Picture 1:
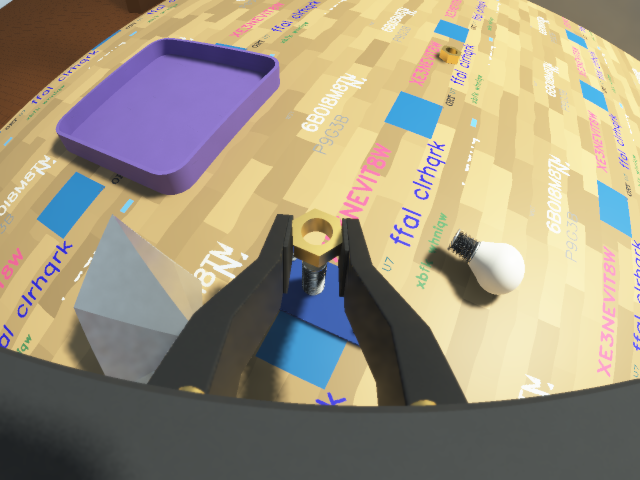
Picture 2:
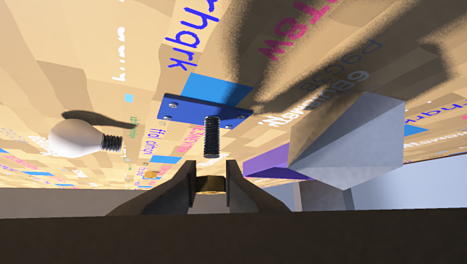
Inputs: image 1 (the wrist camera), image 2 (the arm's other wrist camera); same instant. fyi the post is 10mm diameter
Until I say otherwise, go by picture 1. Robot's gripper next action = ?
It's lined up and straight, so slide it straight on.
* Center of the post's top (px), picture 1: x=314, y=259
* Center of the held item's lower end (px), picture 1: x=316, y=244
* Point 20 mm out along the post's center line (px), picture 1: x=316, y=231
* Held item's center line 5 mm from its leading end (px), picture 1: x=316, y=236
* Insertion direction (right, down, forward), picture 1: [-0.04, 0.50, 0.86]
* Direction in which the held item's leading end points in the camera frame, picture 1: [-0.03, 0.50, 0.86]
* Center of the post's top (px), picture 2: x=211, y=157
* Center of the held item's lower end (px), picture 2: x=210, y=177
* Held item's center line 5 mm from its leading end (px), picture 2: x=210, y=186
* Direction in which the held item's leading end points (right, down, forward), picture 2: [-0.02, -0.94, 0.34]
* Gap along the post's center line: 12 mm
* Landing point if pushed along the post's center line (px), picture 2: x=211, y=157
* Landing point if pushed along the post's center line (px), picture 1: x=315, y=259
